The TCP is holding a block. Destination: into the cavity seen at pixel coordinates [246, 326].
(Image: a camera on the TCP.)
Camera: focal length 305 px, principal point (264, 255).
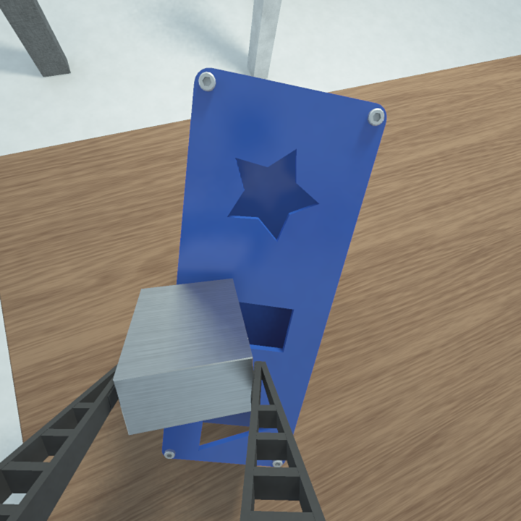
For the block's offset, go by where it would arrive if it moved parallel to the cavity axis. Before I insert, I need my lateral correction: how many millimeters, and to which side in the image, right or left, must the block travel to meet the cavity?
31 mm, right

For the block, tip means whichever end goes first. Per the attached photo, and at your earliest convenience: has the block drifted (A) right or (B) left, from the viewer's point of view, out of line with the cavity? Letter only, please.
B

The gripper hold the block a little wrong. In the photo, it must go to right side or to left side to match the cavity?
Right side

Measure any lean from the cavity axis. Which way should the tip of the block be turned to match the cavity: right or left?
Right

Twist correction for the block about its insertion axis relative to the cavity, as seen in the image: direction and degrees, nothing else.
clockwise 12°

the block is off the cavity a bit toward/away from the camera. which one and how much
toward, 13 mm

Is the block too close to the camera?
Yes.

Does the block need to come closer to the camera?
No.
